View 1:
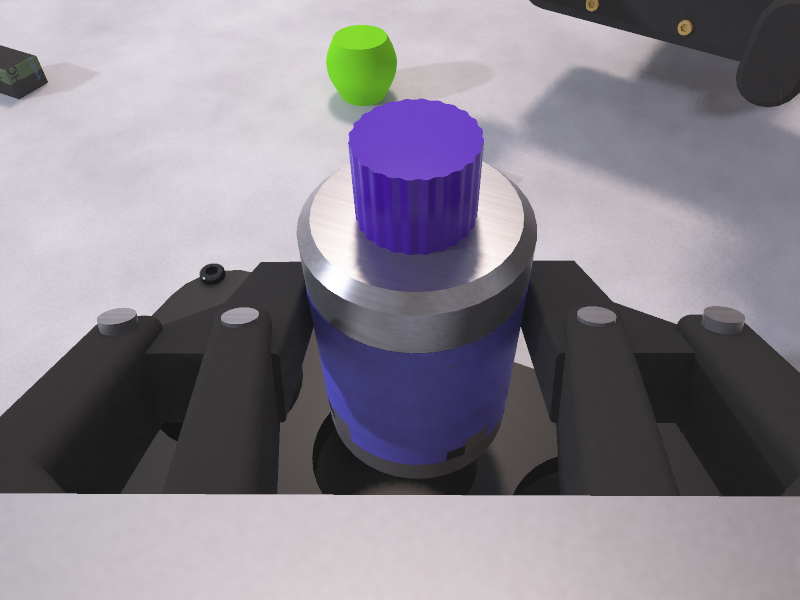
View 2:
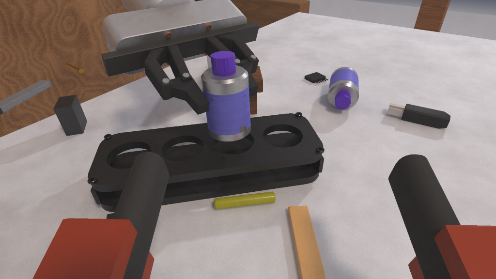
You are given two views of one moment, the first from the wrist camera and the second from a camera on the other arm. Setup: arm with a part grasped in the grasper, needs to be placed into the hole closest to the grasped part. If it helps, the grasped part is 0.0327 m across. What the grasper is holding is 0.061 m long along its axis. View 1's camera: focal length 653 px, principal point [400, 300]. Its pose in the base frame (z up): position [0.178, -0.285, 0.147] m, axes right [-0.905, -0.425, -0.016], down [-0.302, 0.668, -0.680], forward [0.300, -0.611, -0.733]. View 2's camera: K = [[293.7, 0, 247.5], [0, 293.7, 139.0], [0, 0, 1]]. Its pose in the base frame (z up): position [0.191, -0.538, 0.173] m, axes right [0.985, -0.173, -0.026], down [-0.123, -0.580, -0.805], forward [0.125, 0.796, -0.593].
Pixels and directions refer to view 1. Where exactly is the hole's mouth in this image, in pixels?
[395, 451]
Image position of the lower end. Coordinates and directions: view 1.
[417, 403]
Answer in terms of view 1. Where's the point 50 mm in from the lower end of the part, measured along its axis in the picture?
[416, 205]
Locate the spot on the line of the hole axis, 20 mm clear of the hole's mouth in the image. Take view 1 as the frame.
[392, 394]
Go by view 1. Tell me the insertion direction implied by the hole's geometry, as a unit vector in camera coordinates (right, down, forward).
[0.02, 0.68, 0.73]
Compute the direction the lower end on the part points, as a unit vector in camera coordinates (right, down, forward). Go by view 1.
[0.02, 0.65, 0.76]
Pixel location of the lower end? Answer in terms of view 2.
[230, 131]
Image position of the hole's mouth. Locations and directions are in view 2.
[233, 141]
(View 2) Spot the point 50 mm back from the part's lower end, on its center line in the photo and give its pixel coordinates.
[224, 70]
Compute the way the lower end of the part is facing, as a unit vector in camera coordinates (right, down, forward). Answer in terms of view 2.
[0.05, 0.83, 0.56]
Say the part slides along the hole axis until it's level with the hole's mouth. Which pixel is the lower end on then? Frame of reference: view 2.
[231, 144]
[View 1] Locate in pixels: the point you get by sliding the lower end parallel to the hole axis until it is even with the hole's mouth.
[417, 438]
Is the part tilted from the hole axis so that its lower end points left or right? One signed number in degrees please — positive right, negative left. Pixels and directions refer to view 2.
1
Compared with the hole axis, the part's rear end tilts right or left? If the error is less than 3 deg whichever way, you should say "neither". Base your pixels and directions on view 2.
neither
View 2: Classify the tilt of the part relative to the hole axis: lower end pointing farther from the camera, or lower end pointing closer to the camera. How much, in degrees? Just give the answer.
Closer, 2 deg
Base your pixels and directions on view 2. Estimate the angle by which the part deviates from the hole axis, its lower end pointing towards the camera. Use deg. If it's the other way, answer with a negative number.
2
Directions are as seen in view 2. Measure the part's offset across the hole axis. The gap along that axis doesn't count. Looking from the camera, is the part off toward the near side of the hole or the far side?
Near side
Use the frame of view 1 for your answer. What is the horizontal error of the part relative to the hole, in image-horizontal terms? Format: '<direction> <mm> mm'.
right 4 mm
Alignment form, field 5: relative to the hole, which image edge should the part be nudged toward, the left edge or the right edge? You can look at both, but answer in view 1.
Left edge
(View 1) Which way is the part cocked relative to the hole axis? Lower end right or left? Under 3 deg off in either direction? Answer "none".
none
